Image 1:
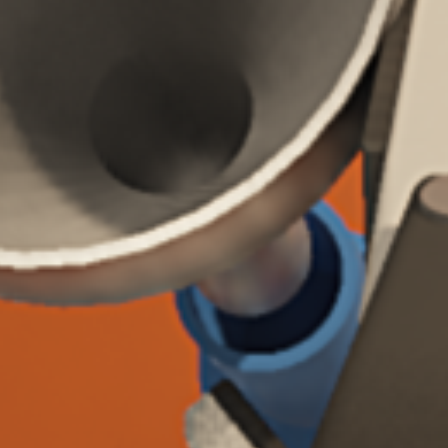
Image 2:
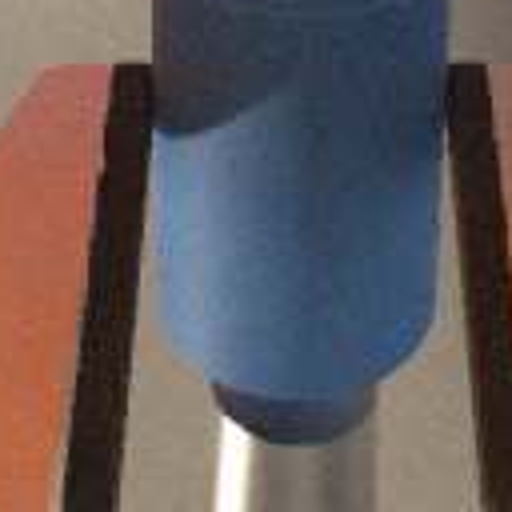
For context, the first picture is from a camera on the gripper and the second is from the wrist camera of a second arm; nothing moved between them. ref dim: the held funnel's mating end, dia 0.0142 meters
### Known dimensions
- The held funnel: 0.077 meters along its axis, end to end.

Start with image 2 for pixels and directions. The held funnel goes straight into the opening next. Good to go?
Yes. It's lined up and straight, so guide it straight in.
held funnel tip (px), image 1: [251, 254]
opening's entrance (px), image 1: [265, 275]
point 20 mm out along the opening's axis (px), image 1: [226, 221]
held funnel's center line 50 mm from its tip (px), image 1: [151, 81]
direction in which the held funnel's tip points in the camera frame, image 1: [0.02, 0.46, 0.89]
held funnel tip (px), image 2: [295, 381]
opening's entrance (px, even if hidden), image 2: [297, 293]
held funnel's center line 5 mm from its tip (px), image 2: [292, 434]
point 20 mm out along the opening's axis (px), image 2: [294, 499]
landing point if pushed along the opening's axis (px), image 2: [296, 293]
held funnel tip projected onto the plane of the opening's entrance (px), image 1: [266, 275]
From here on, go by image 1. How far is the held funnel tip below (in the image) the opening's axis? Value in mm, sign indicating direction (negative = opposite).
0.0
